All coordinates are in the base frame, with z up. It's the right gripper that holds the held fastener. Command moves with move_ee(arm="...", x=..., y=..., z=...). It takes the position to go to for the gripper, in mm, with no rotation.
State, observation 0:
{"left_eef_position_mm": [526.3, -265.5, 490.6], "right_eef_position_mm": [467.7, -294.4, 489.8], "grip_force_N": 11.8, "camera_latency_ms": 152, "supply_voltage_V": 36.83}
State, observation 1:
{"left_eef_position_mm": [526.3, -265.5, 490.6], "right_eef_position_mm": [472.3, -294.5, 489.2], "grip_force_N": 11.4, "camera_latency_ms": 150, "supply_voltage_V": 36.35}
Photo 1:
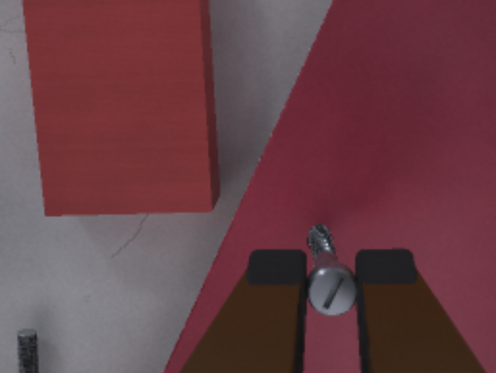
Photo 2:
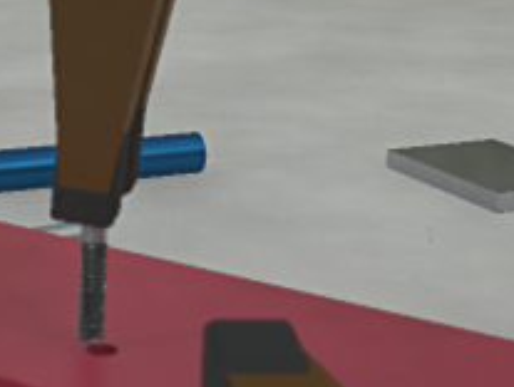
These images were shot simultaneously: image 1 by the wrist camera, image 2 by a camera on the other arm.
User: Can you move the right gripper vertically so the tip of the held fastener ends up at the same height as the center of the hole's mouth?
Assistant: move_ee(arm="right", x=472.3, y=-294.5, z=487.7)
